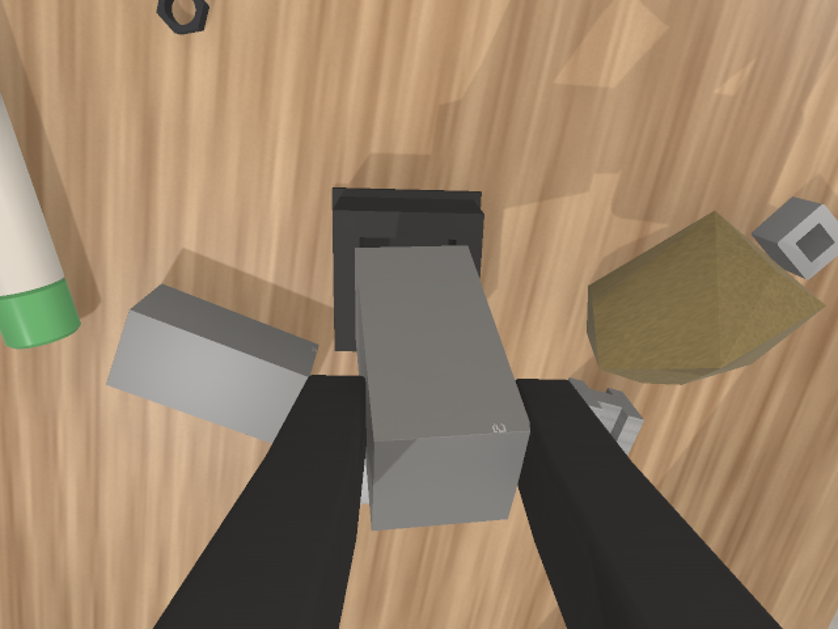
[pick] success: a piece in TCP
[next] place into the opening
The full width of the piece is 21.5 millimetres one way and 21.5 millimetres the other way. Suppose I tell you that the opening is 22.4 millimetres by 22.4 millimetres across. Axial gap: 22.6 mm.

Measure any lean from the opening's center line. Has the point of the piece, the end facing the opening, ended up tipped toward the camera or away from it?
Toward the camera
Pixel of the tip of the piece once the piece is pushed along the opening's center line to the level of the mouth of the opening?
(406, 262)
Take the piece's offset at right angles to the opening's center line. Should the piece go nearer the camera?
No
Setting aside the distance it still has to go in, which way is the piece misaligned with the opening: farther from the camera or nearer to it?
Nearer
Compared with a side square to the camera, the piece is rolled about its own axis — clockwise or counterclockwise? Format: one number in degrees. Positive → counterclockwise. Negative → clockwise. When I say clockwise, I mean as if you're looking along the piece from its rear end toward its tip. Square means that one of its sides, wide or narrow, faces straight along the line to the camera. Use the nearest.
-11.9
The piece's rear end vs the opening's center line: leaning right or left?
Right
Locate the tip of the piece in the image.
(409, 291)
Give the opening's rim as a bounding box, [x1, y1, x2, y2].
[359, 237, 456, 329]
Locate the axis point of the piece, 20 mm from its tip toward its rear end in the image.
(422, 361)
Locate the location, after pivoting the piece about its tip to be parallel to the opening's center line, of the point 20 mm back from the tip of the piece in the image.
(412, 327)
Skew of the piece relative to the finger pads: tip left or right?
Left
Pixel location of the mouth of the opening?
(407, 284)
